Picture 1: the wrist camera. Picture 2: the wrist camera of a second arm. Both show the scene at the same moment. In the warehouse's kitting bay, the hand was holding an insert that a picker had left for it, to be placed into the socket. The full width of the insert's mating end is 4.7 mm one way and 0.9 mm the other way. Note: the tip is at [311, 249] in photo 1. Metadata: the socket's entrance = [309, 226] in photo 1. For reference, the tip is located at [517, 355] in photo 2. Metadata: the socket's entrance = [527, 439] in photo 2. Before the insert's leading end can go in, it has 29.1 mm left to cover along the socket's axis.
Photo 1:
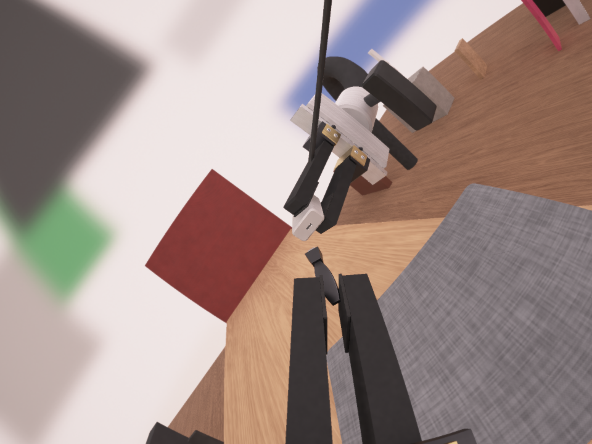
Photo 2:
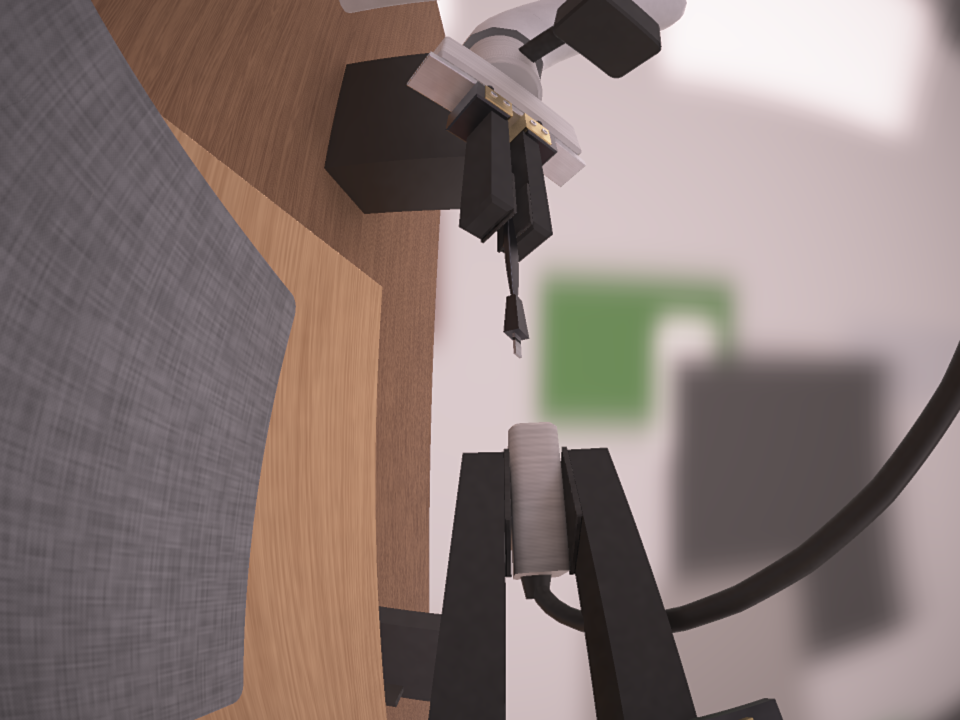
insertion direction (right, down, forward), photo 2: [0.02, 0.84, -0.54]
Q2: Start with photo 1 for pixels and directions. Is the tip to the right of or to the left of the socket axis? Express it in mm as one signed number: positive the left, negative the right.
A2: 0
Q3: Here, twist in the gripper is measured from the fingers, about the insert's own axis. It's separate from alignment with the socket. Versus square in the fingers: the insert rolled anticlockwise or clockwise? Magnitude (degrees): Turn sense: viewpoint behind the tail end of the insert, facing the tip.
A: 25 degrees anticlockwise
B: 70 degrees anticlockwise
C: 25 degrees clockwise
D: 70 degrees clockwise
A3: A
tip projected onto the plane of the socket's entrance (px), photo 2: [524, 441]
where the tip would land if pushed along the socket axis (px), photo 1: [308, 229]
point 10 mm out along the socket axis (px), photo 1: [309, 233]
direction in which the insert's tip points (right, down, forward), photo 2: [0.02, 0.93, -0.38]
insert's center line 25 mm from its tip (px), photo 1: [319, 266]
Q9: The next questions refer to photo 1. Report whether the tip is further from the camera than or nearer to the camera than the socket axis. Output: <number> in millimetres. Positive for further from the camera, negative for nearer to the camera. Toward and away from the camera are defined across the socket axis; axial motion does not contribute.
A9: 2
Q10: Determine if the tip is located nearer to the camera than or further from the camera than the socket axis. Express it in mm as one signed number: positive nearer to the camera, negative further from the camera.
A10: -2
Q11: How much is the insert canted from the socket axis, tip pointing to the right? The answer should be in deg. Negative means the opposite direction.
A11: -7
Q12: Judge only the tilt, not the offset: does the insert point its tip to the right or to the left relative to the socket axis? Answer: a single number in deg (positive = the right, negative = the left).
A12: -7
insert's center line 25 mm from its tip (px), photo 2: [513, 288]
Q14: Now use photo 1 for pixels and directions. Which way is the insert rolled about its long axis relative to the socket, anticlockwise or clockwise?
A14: clockwise
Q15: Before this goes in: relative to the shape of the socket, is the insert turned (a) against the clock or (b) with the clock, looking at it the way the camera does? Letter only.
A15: b
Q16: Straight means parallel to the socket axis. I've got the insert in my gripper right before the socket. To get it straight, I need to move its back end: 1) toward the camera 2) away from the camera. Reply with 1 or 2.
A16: 2
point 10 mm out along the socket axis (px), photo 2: [525, 407]
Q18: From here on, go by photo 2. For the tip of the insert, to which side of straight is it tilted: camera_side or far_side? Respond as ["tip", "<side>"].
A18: ["tip", "far_side"]
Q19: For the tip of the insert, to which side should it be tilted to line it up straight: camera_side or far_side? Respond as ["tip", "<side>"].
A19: ["tip", "camera_side"]
